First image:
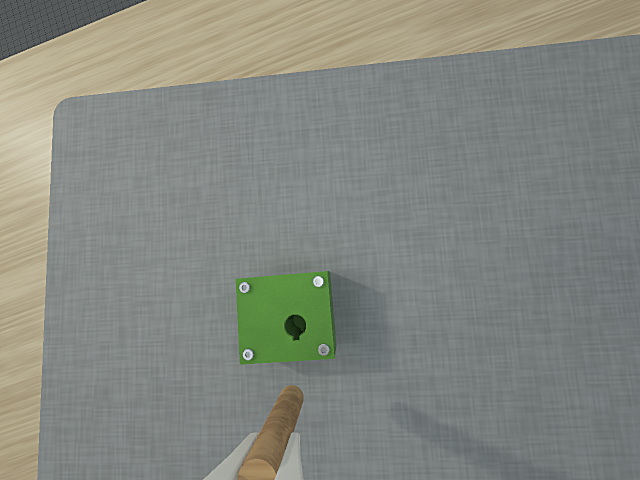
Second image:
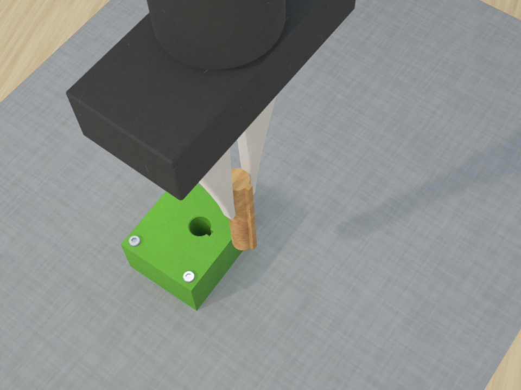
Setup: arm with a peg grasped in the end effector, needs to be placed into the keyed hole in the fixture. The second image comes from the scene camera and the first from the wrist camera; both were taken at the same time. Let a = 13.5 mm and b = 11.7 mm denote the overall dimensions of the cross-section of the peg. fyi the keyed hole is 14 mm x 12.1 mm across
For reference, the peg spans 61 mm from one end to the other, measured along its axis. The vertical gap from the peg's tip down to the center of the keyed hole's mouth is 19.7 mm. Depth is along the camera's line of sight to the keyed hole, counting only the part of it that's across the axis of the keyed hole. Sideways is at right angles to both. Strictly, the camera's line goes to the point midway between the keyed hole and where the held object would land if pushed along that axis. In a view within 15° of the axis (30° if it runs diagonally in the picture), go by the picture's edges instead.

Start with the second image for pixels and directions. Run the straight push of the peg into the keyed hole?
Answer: No. Twist the peg 2.2° counterclockwise, as seen from its tail end. Move the peg 2.14 cm left and 2.22 cm away from the camera. Then push it straight in.
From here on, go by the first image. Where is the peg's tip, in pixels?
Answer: [291, 397]
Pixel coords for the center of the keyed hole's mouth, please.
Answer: [295, 325]
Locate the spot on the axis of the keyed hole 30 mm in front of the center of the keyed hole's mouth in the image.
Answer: [284, 336]
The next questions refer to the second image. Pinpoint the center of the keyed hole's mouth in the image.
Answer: [199, 225]
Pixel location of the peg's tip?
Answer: [243, 240]
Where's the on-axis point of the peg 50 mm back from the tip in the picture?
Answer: [238, 191]
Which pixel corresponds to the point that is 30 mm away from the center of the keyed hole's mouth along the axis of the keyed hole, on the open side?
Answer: [194, 200]
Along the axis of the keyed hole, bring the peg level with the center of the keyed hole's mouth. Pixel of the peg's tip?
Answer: [244, 255]
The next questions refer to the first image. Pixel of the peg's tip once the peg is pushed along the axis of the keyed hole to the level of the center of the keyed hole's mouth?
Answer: [298, 383]
